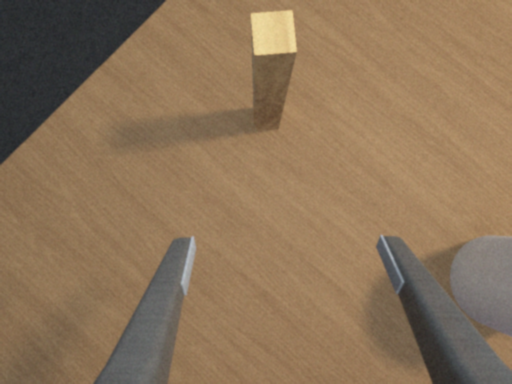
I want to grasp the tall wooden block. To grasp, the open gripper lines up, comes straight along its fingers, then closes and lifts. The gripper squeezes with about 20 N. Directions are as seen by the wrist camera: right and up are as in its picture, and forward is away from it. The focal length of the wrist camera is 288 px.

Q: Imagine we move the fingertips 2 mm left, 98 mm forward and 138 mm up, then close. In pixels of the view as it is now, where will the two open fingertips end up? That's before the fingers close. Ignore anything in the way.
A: [223, 12] and [313, 11]

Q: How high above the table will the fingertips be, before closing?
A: 88 mm

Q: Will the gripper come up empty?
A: No
